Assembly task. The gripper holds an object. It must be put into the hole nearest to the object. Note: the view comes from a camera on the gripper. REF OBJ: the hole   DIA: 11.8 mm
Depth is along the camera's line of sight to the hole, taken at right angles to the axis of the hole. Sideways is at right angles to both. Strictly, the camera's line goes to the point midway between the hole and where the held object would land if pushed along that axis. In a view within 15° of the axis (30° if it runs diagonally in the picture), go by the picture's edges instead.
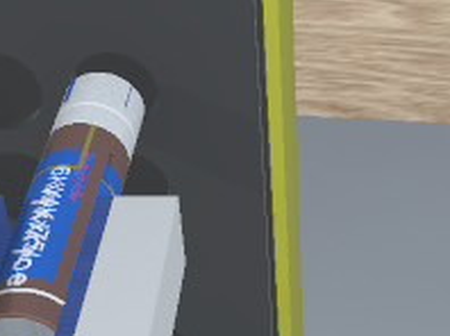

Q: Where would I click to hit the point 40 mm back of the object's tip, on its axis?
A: [31, 321]
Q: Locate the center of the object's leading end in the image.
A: [105, 103]
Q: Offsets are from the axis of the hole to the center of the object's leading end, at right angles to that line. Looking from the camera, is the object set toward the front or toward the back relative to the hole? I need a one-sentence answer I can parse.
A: It is set toward the back.
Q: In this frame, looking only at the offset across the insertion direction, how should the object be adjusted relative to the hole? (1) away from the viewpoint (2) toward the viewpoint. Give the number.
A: 2
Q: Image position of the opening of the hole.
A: [114, 91]
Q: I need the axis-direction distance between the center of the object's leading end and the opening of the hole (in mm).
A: 2 mm
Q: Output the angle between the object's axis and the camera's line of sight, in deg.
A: 38 degrees
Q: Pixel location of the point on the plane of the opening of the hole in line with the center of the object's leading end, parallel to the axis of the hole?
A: [108, 94]
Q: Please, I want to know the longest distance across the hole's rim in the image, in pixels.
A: 90 px
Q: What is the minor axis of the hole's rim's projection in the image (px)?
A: 74 px
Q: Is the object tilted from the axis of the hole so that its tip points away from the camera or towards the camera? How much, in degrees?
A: towards, 6 degrees
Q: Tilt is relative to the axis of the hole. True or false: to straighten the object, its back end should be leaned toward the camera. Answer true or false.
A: true
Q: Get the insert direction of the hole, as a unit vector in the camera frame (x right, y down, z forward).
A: [0.00, -0.61, 0.79]
